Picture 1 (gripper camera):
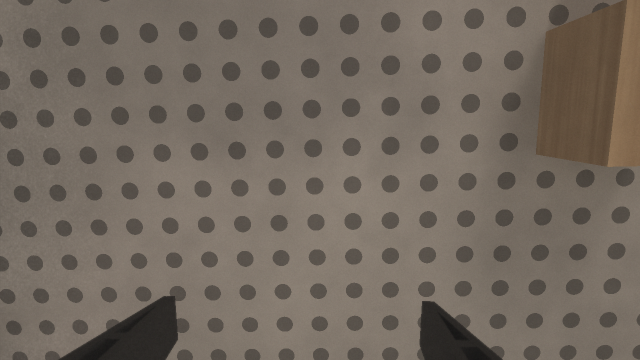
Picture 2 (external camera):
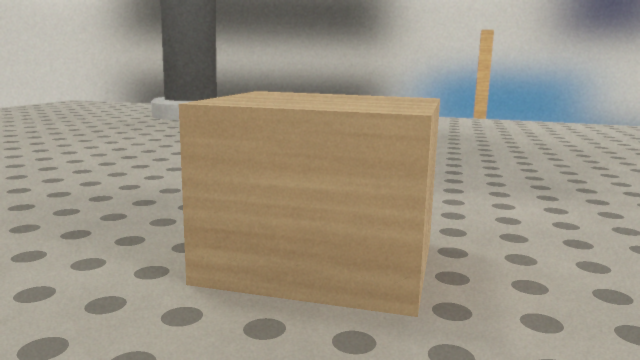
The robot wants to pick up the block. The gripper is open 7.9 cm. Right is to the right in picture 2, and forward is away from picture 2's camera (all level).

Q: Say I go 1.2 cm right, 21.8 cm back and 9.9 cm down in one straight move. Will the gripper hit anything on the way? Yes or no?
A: Yes
